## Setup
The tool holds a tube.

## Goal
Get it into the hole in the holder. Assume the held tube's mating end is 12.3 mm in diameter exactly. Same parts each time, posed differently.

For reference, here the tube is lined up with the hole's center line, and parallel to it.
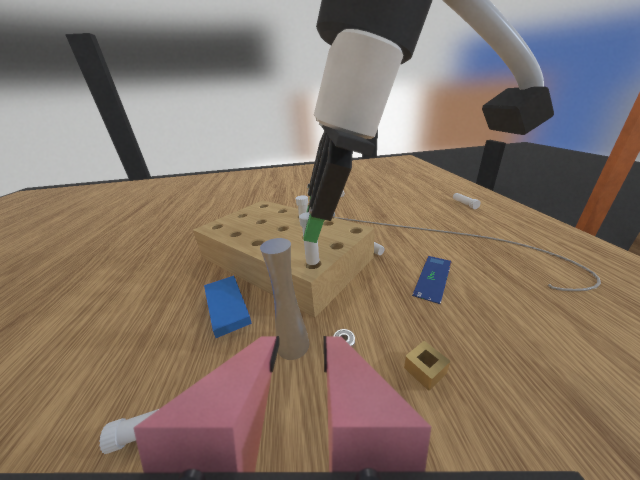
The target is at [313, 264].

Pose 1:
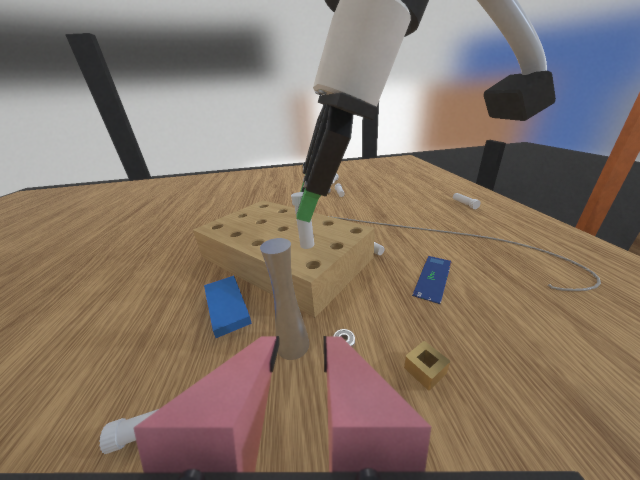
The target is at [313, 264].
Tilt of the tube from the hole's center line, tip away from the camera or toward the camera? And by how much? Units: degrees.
6.1 degrees toward

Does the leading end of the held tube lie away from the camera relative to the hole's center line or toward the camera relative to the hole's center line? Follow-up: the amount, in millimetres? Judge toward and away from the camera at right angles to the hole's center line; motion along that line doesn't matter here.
3.7 mm toward

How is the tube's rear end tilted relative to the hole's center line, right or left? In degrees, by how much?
1.6 degrees left

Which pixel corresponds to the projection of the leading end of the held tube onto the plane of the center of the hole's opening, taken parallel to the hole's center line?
[309, 266]

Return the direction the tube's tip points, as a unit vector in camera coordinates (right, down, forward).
[0.10, 0.91, 0.39]

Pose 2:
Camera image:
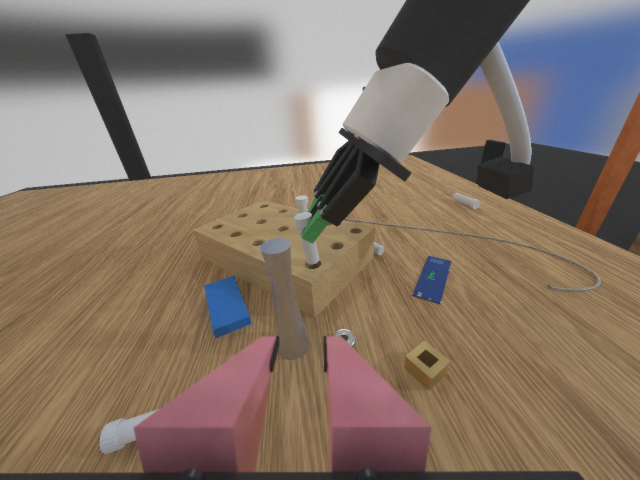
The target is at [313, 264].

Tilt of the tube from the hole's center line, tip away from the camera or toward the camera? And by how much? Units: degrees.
1.0 degrees toward

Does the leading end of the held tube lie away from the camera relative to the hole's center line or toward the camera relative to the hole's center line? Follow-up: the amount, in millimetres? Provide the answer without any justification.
1.6 mm away

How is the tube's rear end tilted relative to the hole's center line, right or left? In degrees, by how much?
6.3 degrees left

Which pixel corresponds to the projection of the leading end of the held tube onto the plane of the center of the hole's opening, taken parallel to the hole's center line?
[313, 263]

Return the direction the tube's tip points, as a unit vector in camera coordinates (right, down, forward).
[0.17, 0.86, 0.47]

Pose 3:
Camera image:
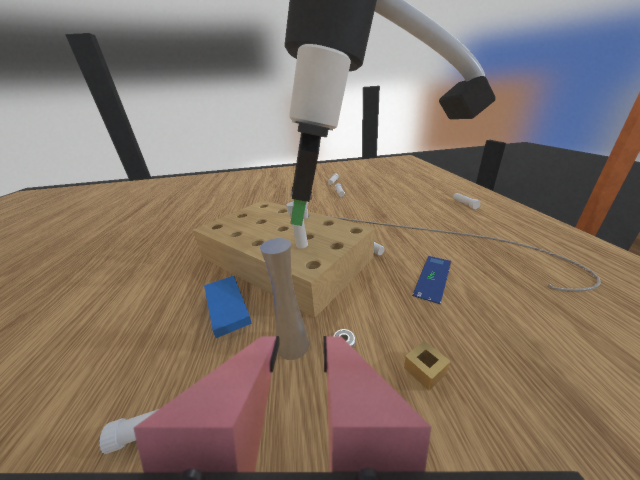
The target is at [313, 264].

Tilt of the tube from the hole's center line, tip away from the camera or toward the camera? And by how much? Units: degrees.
4.9 degrees toward

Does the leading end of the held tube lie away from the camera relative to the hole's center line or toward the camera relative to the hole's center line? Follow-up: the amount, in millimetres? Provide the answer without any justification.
33.5 mm away

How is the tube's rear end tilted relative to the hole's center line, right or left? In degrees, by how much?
4.0 degrees left

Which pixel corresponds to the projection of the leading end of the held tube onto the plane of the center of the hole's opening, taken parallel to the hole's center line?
[302, 246]

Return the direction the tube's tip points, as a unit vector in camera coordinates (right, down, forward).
[0.14, 0.90, 0.41]

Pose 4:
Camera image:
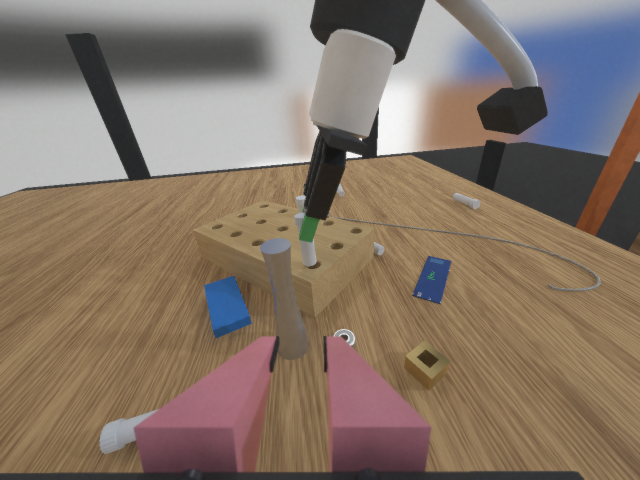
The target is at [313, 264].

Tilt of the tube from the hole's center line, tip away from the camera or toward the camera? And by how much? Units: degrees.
5.5 degrees toward

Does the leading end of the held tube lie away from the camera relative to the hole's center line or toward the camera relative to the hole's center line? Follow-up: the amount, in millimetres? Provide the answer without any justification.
2.8 mm toward

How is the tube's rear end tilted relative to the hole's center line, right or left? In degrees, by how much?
1.8 degrees left

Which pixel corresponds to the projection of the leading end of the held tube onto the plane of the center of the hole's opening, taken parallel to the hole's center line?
[310, 266]

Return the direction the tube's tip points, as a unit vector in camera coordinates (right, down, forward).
[0.10, 0.91, 0.40]

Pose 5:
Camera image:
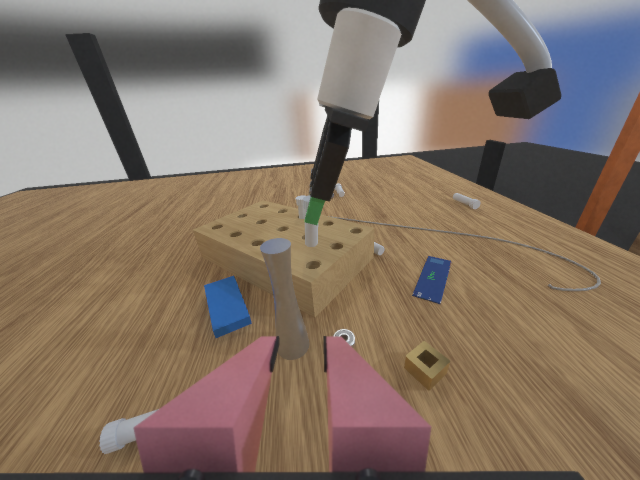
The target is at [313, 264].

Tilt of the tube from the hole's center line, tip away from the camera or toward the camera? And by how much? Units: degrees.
3.7 degrees away

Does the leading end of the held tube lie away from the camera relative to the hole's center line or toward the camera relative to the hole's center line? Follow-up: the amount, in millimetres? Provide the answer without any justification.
14.2 mm away

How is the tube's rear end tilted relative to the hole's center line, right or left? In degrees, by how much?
5.3 degrees right

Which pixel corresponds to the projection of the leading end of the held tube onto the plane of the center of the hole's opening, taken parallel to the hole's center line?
[312, 255]

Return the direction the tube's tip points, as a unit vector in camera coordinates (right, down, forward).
[-0.03, 0.84, 0.53]

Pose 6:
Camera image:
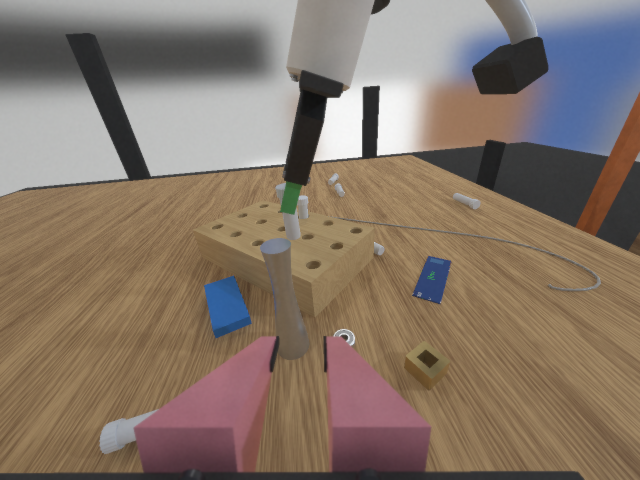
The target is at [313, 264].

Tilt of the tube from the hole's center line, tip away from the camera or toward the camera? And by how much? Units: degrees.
2.4 degrees away

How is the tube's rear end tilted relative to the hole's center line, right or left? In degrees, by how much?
1.6 degrees left

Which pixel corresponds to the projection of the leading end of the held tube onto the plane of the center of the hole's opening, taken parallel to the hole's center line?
[297, 264]

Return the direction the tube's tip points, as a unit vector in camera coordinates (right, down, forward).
[0.09, 0.85, 0.52]

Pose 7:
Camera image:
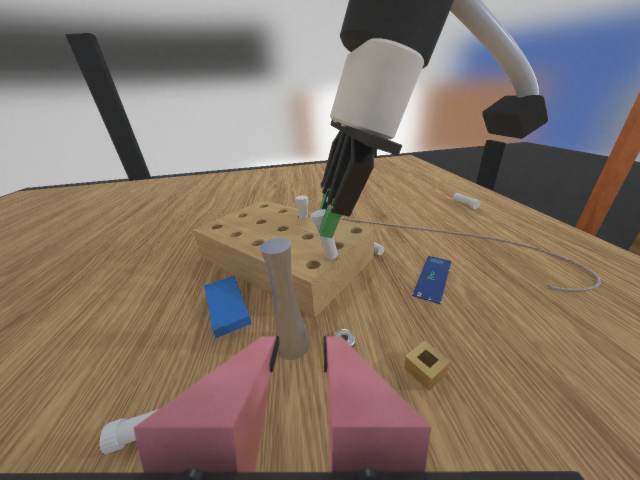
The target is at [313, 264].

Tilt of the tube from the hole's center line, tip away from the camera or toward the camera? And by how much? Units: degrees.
0.4 degrees away

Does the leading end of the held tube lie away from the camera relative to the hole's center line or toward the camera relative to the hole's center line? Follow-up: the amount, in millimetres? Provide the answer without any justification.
9.2 mm away

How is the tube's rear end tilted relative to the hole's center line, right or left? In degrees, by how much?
11.0 degrees left

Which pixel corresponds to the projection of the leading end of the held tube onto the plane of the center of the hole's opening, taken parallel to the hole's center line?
[331, 257]

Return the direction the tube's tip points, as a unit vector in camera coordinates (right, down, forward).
[0.25, 0.84, 0.48]
